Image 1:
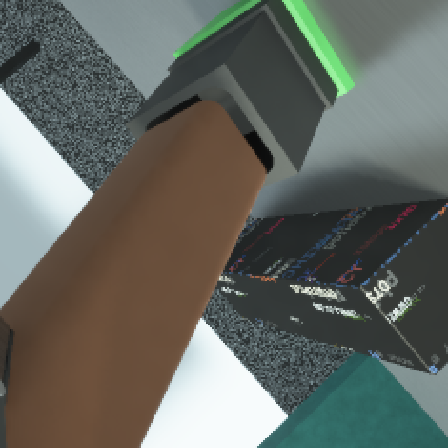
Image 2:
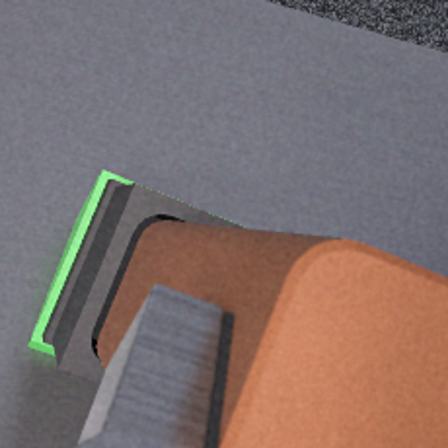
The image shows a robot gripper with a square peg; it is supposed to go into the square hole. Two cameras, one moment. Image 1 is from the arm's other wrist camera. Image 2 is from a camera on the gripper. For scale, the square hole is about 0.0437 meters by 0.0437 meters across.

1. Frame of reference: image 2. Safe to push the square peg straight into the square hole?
Yes. It's lined up and straight, so guide it straight in.
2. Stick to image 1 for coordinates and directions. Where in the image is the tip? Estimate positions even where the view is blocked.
(200, 157)
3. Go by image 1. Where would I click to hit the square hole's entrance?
(206, 147)
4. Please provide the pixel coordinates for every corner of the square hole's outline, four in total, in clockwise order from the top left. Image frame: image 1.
(138, 128), (221, 79), (282, 168), (193, 203)
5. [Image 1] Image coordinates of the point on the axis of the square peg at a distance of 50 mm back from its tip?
(153, 231)
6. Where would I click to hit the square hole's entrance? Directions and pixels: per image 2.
(189, 308)
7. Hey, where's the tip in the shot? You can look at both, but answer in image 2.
(193, 314)
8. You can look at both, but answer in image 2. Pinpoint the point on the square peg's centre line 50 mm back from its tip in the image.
(231, 338)
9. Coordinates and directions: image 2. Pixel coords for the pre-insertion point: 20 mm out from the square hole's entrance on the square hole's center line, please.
(201, 316)
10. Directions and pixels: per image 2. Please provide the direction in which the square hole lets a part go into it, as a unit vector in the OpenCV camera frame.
[-0.32, 0.01, 0.95]
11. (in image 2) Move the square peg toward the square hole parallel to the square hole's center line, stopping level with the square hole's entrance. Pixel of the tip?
(188, 310)
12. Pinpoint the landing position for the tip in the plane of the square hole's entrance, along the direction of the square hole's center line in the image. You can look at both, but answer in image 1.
(207, 146)
